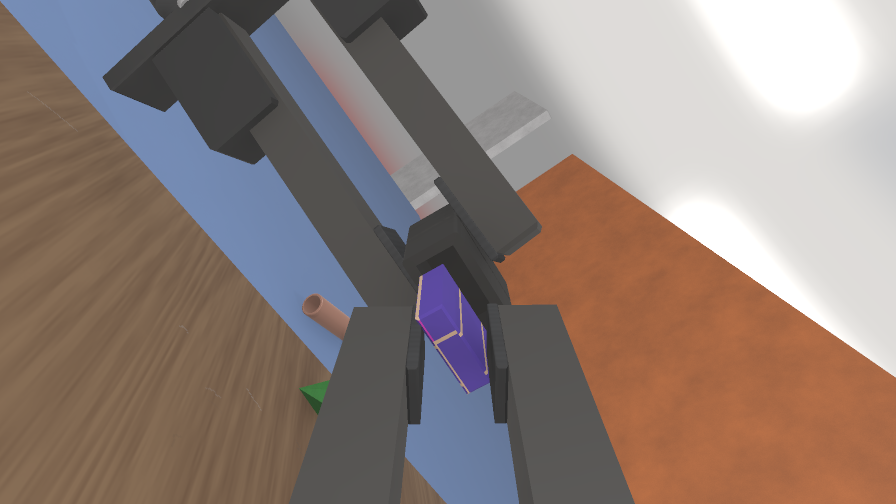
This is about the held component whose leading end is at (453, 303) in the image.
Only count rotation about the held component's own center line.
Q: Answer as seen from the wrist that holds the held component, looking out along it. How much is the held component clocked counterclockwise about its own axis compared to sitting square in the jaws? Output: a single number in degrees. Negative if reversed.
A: +30
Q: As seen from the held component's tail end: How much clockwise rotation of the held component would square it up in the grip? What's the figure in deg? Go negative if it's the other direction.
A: +30
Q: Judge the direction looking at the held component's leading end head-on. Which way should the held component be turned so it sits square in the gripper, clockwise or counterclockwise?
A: Counterclockwise
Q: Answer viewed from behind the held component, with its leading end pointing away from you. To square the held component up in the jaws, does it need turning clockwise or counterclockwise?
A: Clockwise
